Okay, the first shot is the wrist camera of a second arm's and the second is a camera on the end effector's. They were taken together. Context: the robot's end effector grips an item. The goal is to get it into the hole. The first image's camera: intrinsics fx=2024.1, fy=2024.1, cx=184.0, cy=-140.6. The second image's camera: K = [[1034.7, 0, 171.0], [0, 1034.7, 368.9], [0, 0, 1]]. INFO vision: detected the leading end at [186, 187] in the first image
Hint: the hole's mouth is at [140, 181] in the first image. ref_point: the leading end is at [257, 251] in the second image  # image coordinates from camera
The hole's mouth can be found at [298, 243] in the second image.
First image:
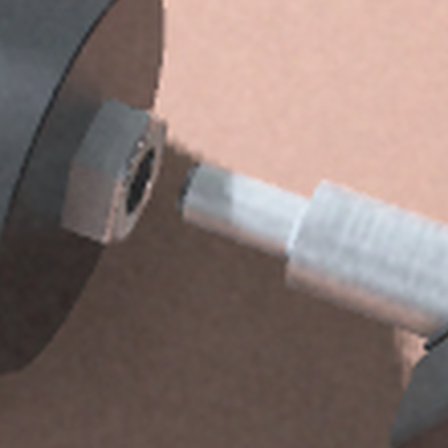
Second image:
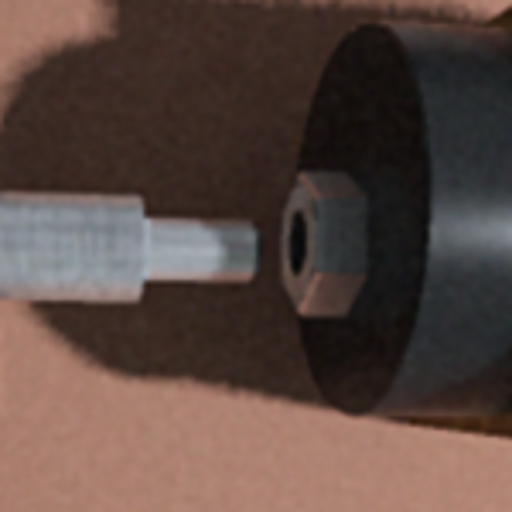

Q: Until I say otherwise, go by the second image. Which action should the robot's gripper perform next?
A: Move the item 0.8 mm toward the top of the picture. Then guide it straight in.
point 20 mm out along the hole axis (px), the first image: [358, 263]
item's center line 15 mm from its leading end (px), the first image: [350, 249]
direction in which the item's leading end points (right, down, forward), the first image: [-0.92, -0.30, 0.26]
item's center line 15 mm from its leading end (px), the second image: [92, 248]
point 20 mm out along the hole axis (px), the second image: [80, 238]
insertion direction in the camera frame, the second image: [0.98, 0.00, 0.17]
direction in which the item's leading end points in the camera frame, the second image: [0.98, 0.00, 0.17]
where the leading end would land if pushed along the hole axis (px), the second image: [299, 252]
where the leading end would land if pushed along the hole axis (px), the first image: [143, 171]
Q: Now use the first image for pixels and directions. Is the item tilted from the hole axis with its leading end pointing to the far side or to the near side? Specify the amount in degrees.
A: 0°
